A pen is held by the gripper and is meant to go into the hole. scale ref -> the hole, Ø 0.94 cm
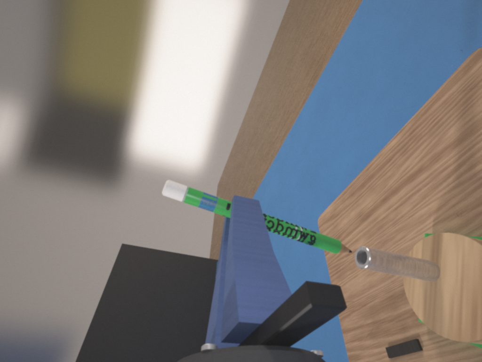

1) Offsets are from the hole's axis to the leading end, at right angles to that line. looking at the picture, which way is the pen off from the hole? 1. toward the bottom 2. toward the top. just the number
2
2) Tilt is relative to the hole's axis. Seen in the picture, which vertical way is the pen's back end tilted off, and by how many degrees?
Up, 6.4°
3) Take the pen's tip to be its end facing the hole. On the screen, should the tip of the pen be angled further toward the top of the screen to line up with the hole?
Yes
